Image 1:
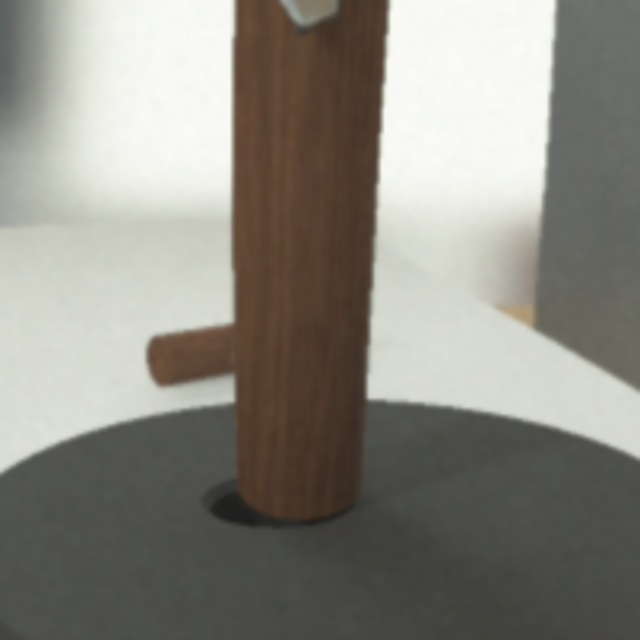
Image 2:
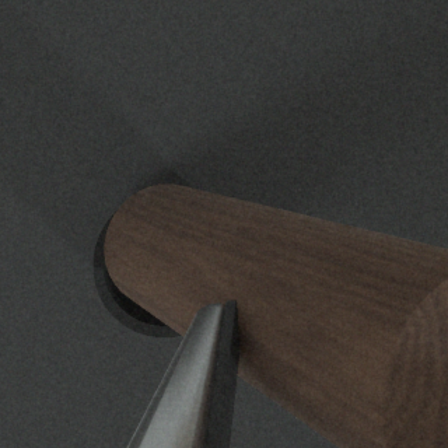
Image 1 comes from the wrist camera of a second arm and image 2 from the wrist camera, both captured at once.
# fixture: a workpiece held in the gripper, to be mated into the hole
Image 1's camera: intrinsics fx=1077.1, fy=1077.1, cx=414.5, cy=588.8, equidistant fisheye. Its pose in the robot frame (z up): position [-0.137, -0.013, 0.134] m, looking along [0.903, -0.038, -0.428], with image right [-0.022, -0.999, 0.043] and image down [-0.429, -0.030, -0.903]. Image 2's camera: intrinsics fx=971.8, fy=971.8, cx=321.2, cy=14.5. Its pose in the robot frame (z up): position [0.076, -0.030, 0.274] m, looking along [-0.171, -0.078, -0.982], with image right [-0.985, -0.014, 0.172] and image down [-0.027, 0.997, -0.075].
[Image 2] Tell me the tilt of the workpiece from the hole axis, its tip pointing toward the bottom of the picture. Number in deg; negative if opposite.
1

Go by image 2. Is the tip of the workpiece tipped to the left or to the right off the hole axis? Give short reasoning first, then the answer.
Tip at [164, 244]
50 mm back along its center line: [245, 281]
If it were straight, that would be at [168, 292]
The difference has a component of 77.8 px to the right
At about 6.01 px/mm, that's 77.8 / 6.01 = 12.9 mm
Its back end leans asin(12.9 / 50) = 15° that way, so its tip points to the left
So: Left

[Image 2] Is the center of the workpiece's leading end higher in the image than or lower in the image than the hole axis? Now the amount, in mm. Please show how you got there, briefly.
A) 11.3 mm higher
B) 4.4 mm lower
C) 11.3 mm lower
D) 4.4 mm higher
Tip at [164, 244], hole at [168, 262]
Gap along the axis ≈ 3.5 mm
Pushed straight in, it lands at [164, 242]
Its miss has a component of 20.3 px toward the top of the picture
Scale that way ≈ 4.63 px/mm
Offset = 20.3 / 4.63 = 4.4 mm
So: D

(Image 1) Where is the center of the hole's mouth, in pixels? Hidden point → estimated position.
[278, 498]

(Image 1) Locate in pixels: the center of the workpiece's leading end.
[299, 481]

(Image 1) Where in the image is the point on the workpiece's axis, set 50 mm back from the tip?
[303, 258]

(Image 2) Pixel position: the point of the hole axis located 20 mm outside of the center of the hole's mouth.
[170, 280]

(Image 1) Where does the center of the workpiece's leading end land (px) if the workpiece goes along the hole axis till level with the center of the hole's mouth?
[299, 497]
